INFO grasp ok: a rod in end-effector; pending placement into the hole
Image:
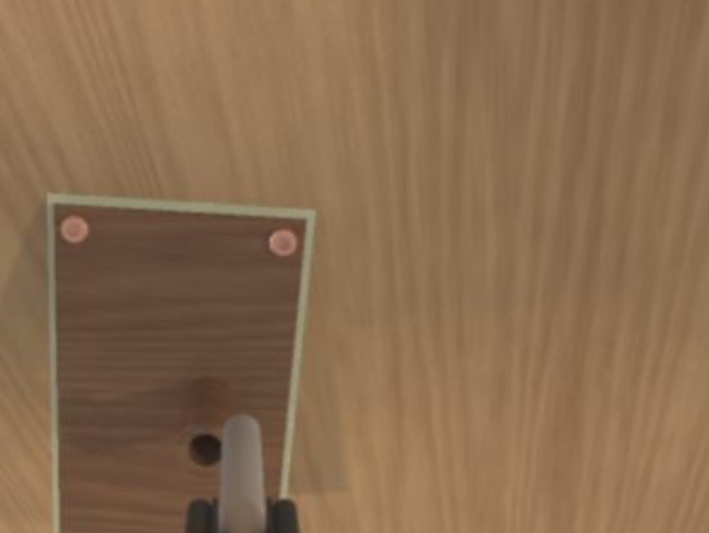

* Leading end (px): (241, 431)
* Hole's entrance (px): (205, 450)
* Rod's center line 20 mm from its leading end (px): (241, 477)
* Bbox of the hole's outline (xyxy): [187, 434, 224, 466]
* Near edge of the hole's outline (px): (206, 434)
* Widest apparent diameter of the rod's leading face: 37 px
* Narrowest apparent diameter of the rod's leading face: 33 px
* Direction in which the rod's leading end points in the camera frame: [0.03, -0.35, 0.93]
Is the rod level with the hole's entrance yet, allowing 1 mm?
No
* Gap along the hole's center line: 8 mm
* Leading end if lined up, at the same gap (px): (204, 468)
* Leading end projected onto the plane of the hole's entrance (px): (241, 414)
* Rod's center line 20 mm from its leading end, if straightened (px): (241, 477)
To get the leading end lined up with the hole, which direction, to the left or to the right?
Left
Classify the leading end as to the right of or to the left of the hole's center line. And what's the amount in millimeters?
Right, 8 mm
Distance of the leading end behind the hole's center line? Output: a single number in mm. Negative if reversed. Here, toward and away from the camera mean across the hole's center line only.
-10
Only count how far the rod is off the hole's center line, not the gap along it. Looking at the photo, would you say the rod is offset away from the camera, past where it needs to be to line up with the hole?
No
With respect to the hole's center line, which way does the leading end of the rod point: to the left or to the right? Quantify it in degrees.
0.0°
